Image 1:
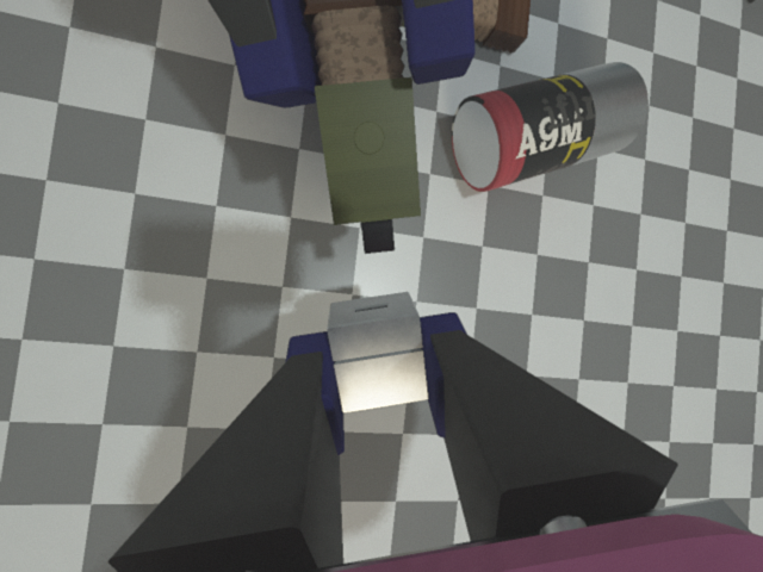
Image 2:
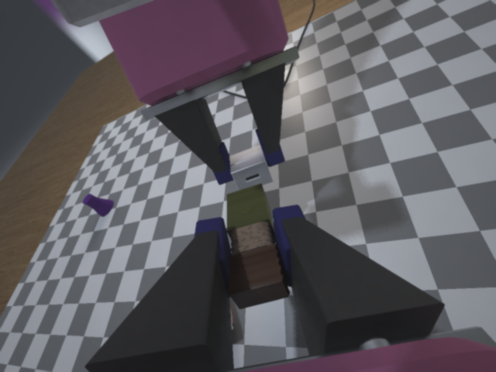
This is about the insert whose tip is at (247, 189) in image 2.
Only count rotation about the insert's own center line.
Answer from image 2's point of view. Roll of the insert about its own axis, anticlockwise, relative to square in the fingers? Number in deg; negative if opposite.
12
